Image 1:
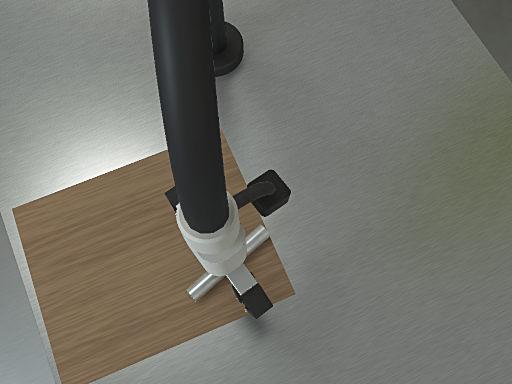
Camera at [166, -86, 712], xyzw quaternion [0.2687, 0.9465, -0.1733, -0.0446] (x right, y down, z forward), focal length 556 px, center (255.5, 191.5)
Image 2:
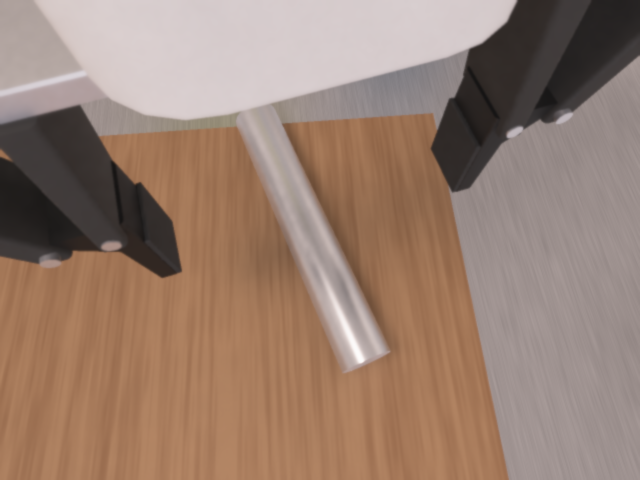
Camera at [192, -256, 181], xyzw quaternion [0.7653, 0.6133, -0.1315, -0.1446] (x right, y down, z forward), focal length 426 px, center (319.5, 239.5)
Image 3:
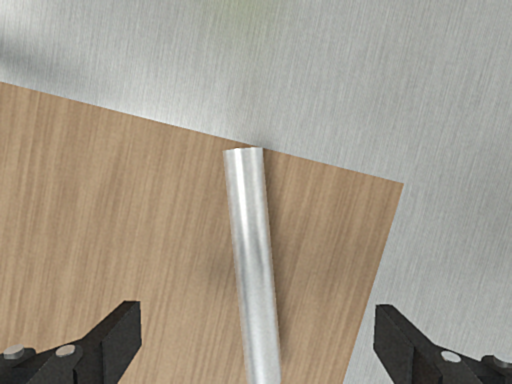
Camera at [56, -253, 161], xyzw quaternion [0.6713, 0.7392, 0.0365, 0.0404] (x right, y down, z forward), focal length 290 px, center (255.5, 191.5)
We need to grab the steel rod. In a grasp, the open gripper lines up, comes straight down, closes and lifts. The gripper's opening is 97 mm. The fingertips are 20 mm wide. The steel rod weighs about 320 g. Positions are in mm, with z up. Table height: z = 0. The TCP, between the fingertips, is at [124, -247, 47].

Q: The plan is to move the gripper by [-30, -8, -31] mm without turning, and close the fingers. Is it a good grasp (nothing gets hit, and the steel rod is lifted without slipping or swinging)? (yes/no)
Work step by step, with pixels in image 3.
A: Open fingertips: [154, 232] and [343, 235]
Their height above the table: 16 mm
Way in: clear.
The fingers overlap it by 5 mm from their tips.
They meet a corner or a slope.
That's too steep for friction to hold.
Answer: no

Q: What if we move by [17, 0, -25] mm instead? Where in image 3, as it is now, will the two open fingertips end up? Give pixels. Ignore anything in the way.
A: [159, 327] and [349, 330]

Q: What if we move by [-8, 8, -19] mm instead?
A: [175, 287] and [377, 290]

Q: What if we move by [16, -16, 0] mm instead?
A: [103, 354] and [332, 358]

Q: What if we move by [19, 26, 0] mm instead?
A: [198, 370] and [427, 374]
